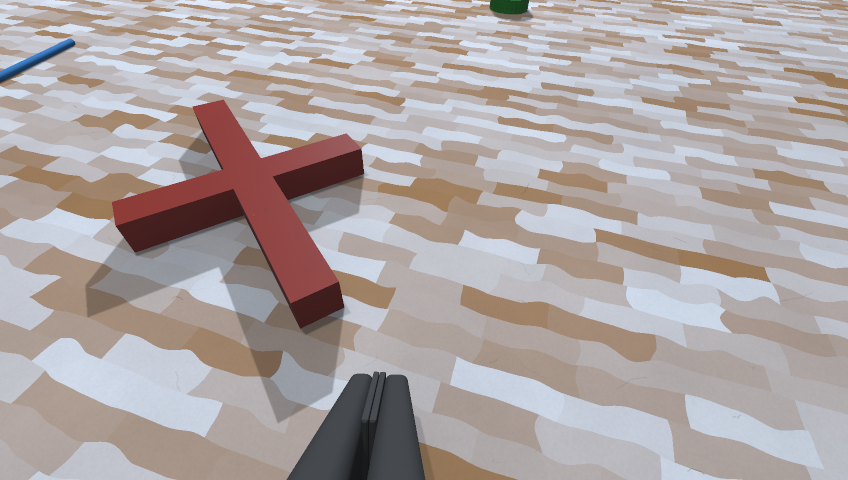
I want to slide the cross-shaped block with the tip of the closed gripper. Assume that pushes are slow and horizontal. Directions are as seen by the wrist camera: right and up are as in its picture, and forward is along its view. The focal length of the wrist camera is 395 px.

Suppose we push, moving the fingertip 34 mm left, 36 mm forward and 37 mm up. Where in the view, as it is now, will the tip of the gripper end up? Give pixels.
(292, 252)

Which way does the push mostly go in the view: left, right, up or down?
up

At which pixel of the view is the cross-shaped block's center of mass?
(252, 186)

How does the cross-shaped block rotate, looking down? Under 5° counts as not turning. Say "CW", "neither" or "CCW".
neither
